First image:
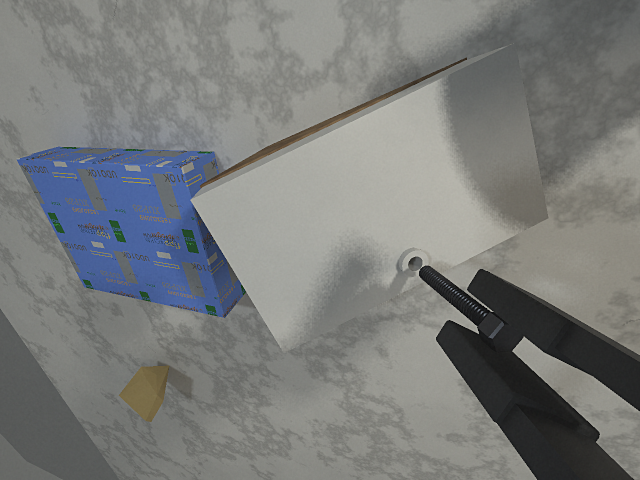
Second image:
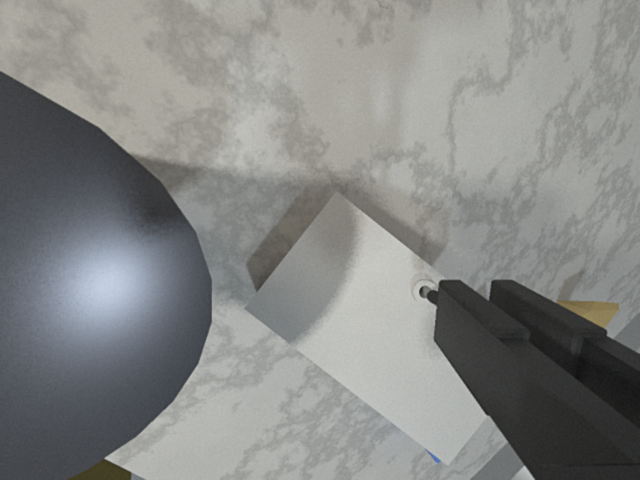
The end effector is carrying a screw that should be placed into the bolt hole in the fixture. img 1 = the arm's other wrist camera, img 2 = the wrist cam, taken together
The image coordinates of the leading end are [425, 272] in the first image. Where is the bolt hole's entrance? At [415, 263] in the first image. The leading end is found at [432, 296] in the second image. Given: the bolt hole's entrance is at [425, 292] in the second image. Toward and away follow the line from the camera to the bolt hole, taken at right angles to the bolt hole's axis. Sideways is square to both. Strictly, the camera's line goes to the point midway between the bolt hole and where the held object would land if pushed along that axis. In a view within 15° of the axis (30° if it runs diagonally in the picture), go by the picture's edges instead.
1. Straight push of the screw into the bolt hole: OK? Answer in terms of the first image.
Yes. It's lined up and straight, so slide it straight in.
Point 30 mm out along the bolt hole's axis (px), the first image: [469, 306]
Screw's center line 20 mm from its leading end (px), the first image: [462, 301]
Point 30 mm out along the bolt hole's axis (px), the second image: [462, 312]
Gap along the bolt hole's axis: 7.2 mm
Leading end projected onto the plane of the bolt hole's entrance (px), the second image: [425, 292]
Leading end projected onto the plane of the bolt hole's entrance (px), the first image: [415, 264]
